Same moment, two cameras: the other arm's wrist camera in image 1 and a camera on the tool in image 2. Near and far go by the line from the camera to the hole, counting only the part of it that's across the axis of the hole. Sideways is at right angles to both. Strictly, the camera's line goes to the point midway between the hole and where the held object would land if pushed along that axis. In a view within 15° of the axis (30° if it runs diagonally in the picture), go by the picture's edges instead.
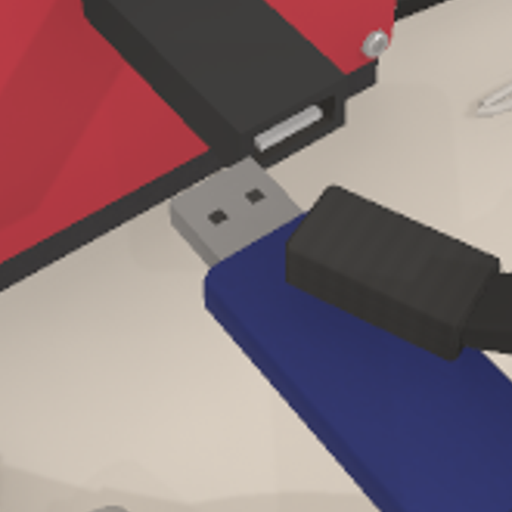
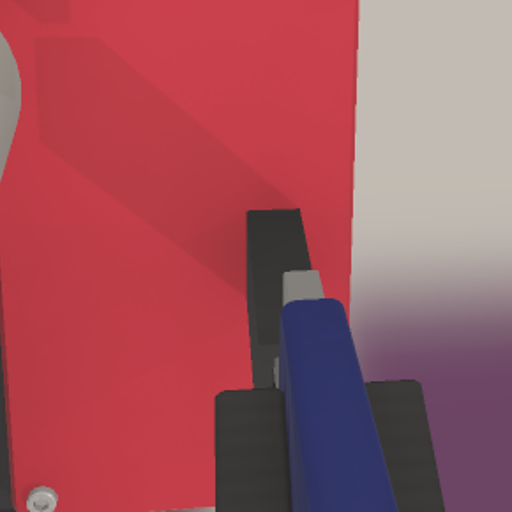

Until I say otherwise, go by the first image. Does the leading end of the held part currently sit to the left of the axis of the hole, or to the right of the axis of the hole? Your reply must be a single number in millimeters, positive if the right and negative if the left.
-12.6

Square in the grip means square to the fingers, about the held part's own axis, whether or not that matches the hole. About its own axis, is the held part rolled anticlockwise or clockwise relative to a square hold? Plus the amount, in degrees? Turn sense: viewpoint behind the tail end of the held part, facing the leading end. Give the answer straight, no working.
0.0°

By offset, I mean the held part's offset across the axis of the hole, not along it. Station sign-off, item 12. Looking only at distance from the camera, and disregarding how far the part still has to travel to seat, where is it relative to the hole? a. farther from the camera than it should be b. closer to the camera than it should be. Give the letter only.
b

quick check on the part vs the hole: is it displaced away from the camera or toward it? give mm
toward the camera, 7.0 mm
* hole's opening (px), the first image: [294, 129]
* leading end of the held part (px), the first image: [210, 189]
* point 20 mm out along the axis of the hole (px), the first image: [396, 229]
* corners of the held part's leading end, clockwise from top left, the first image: [166, 200], [250, 154], [251, 178], [169, 224]
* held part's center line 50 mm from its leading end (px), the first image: [489, 491]
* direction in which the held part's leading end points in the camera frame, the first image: [-0.59, -0.62, 0.51]
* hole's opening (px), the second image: [292, 397]
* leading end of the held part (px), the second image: [300, 311]
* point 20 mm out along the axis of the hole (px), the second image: [306, 509]
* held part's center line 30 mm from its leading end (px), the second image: [331, 478]
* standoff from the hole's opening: 2.1 mm
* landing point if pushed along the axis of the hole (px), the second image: [298, 302]
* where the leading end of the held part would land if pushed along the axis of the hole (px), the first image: [200, 178]

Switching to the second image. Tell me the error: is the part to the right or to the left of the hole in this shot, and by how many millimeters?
To the right, 2.7 millimeters

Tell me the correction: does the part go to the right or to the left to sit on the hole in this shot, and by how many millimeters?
To the left, 2.7 millimeters
